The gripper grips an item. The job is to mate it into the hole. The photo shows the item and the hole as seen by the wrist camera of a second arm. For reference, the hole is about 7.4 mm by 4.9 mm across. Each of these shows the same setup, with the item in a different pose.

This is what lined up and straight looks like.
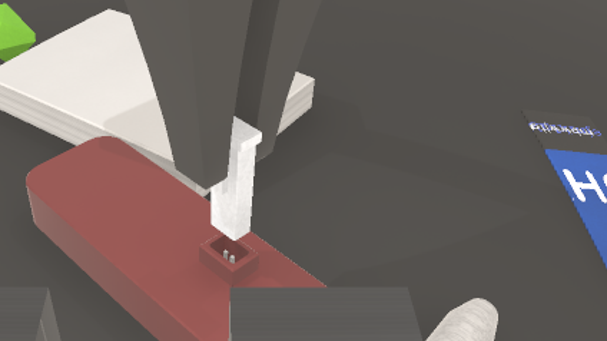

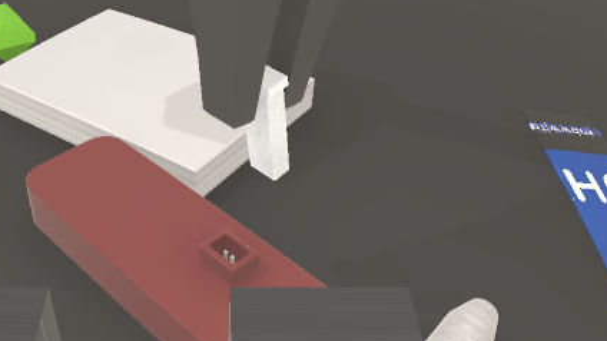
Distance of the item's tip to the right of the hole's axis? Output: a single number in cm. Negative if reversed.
0.7
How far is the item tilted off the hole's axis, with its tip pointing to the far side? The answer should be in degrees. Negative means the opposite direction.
9
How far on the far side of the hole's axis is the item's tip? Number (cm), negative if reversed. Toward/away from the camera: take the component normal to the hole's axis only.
1.0
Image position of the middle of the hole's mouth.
[229, 248]
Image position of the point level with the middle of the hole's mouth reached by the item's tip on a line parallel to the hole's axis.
[265, 217]

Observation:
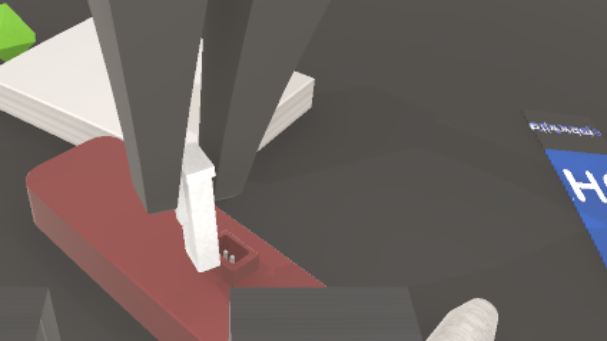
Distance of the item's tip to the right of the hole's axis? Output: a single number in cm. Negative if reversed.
-0.5
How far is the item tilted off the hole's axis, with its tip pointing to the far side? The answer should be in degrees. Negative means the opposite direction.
0
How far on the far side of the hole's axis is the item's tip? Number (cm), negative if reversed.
-0.8
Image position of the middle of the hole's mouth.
[229, 248]
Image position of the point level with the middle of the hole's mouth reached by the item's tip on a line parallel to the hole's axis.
[203, 275]

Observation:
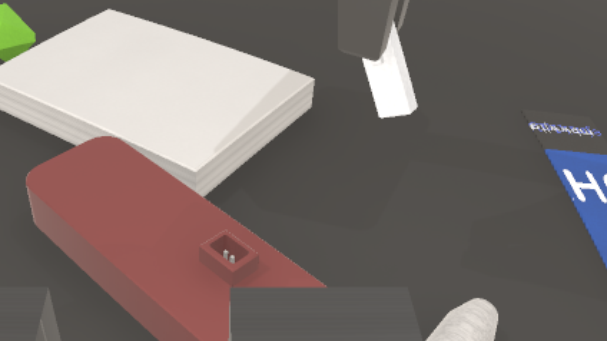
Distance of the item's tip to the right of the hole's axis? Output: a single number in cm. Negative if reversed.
3.0
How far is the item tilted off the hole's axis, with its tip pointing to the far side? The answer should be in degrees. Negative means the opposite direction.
-18
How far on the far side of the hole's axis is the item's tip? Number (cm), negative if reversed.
1.8
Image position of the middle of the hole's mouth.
[229, 248]
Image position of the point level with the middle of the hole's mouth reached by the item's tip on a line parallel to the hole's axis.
[375, 214]

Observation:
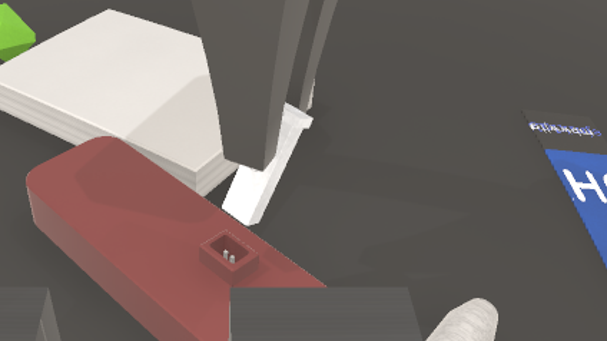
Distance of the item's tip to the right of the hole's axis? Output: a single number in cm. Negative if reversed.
0.2
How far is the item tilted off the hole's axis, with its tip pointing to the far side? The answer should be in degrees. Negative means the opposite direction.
-17
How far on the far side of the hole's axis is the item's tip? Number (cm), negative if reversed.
0.1
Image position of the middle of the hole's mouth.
[229, 248]
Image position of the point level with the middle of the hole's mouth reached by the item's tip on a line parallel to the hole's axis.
[238, 244]

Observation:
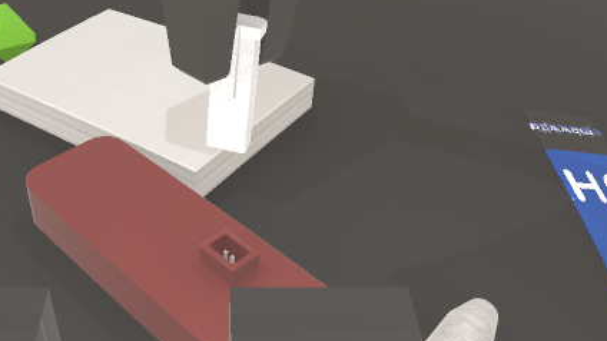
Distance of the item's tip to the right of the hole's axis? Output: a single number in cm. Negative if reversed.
-0.1
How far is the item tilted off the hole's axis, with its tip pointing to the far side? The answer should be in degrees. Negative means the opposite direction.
-3
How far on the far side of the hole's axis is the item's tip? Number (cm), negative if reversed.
-0.1
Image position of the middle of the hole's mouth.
[229, 248]
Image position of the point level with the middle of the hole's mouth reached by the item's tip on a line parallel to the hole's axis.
[224, 251]
